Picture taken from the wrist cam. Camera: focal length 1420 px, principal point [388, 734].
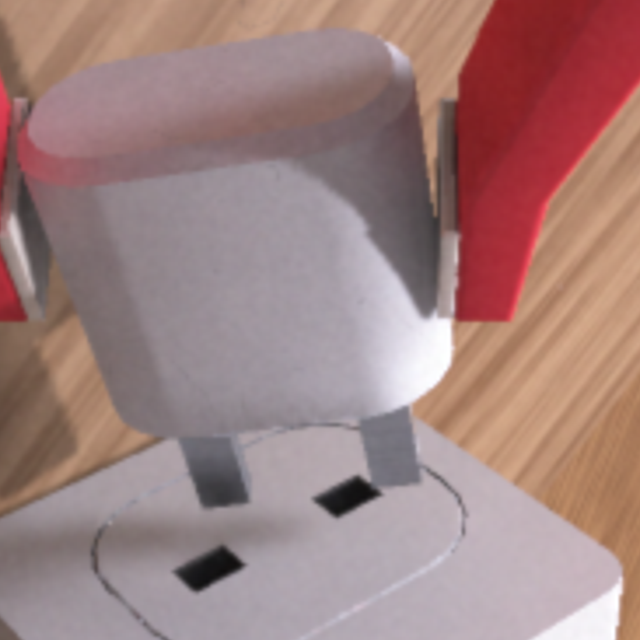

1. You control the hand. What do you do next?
Swing the held piece's back end 7 deg right and 5 deg farther from the camera, pivoting on its tip. Twist it 39 deg counterclockwise, as seen from its back end. Move the held piece 4.7 mm left and 1.8 mm closer to the camera. Then push it straight in.
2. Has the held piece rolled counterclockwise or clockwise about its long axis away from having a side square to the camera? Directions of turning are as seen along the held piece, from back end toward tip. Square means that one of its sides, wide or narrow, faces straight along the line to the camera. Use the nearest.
Clockwise
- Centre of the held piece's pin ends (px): [312, 488]
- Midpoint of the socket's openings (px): [279, 531]
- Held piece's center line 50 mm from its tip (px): [216, 121]
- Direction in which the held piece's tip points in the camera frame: [0.15, 0.59, 0.79]
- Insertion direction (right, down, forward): [0.03, 0.67, 0.74]
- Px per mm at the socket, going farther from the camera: 4.9
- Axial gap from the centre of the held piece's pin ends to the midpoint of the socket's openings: 5.1 mm
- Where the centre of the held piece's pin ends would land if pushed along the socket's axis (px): [315, 519]
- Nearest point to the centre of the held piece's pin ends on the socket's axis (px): [276, 500]
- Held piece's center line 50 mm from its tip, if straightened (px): [276, 93]
